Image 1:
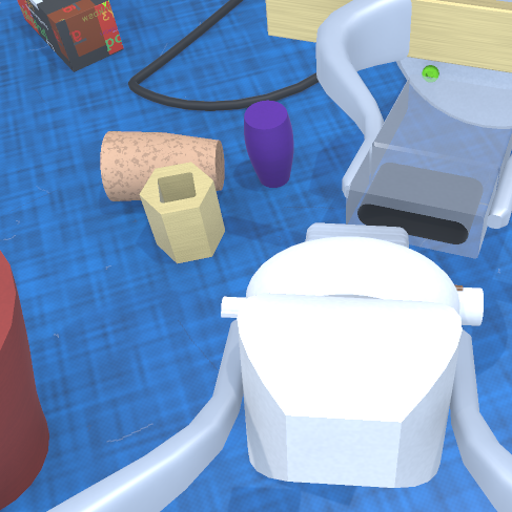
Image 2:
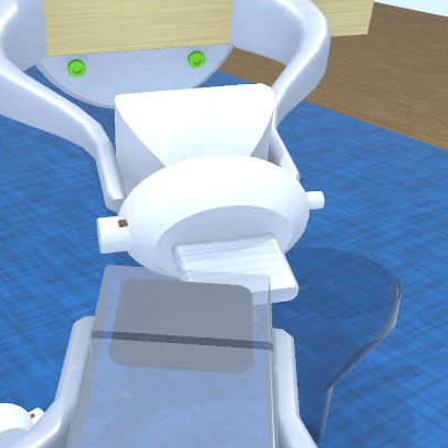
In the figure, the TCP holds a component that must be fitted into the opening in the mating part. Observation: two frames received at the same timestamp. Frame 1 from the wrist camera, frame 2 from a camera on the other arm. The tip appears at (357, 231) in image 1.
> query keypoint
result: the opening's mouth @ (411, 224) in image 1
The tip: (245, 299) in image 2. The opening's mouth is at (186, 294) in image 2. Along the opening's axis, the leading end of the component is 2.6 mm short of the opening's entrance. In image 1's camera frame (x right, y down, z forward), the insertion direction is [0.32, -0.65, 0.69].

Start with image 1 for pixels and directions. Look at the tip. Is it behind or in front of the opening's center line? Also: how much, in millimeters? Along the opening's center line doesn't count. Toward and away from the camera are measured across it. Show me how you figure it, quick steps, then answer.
Image 1: tip at (357, 231), opening at (411, 224)
Image 2: tip at (245, 299), opening at (186, 294)
Let g be the gap along the axis, d the offset away from image 1's camera, and s the offset to the right in image 1
s ≈ -8.8 mm
In image 1 it looks 5.4 mm out along the axis: 0.65 g + 0.76 d + 0.03 s = 5.4
In image 2 it looks 0.0 mm out along the axis: 0.64 g - 0.73 d - 0.24 s = 0.0
Solving: g = 2.6 mm, d = 5.2 mm
Answer: 5.2 mm behind

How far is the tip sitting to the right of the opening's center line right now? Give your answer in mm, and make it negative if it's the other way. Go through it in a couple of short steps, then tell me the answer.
Tip at (357, 231), opening at (411, 224)
Gap along the axis ≈ 2.6 mm
Pushed straight in, it lands at (361, 223)
Its miss has a component of 45.4 px to the left
Scale that way ≈ 5.14 px/mm
Offset = 45.4 / 5.14 = 8.8 mm
Answer: -8.8

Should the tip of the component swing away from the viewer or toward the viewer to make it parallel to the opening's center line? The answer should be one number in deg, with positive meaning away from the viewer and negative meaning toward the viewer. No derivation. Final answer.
-9
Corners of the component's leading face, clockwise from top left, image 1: (310, 222), (405, 227), (404, 240), (310, 236)
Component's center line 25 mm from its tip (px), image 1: (351, 317)
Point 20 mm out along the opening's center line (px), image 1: (382, 293)
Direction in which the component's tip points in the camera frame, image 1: [0.06, -0.62, 0.78]
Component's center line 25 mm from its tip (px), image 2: (210, 208)
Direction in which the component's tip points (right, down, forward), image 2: [0.21, 0.67, -0.71]
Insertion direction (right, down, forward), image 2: [-0.05, 0.61, -0.79]
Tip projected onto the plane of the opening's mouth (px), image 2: (245, 310)

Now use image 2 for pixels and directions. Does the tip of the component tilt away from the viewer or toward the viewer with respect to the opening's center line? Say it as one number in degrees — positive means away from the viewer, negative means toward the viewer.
5

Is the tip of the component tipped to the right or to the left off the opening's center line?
Right

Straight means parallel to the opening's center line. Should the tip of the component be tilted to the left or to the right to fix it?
The tip should be tilted to the left.
